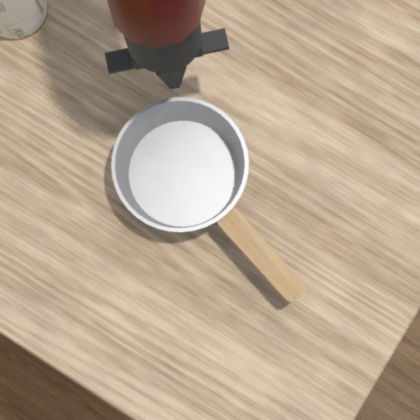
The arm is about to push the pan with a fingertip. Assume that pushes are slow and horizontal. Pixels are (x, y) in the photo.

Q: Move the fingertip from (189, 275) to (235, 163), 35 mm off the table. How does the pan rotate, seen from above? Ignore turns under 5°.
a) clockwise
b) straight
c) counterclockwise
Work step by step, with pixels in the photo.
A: In the photo, it goes mostly up.
The center of mass is at (186, 175).
The push's line passes right of the center of mass.
Pushing up, right of the center of mass, turns it counterclockwise.
Answer: c
